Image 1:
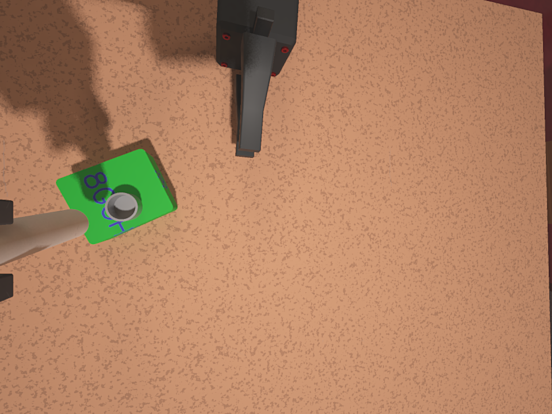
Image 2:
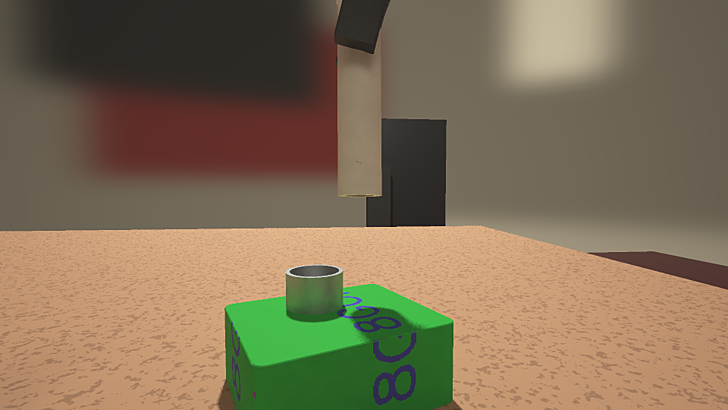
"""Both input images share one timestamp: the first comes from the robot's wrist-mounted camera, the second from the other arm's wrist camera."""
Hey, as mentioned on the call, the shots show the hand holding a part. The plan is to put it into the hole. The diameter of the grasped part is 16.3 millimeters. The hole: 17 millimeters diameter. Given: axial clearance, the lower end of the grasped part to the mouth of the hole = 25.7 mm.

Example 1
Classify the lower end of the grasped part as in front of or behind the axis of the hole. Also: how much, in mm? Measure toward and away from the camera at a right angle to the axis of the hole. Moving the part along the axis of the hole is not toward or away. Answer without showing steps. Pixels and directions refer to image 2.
Behind, 8.8 mm
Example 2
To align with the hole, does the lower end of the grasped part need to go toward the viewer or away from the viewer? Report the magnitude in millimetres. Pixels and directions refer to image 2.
Toward, 8.8 mm
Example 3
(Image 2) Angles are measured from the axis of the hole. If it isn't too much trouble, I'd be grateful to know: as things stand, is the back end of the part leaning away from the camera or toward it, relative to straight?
Away
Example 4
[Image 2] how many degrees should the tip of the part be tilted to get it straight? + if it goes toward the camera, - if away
-5°
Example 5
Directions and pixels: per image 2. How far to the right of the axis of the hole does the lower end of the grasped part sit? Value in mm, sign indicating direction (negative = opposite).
16.3
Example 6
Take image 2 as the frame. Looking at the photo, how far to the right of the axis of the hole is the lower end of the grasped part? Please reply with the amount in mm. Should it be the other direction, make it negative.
16.3
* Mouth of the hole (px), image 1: (121, 207)
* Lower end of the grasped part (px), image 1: (71, 223)
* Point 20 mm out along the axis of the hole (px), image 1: (109, 207)
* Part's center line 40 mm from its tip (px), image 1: (13, 239)
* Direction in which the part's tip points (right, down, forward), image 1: [-0.25, -0.09, 0.96]
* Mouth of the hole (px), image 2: (314, 270)
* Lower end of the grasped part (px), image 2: (359, 195)
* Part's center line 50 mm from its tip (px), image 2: (359, 62)
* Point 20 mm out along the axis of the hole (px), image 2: (314, 213)
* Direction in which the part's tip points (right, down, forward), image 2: [0.01, 1.00, -0.03]
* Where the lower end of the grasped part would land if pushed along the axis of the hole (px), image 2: (359, 264)
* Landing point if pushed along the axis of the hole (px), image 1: (94, 220)
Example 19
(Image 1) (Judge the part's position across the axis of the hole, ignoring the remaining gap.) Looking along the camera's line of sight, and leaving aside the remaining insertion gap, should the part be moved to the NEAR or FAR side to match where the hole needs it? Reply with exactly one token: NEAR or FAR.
NEAR
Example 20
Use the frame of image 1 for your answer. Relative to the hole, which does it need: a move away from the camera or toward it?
toward
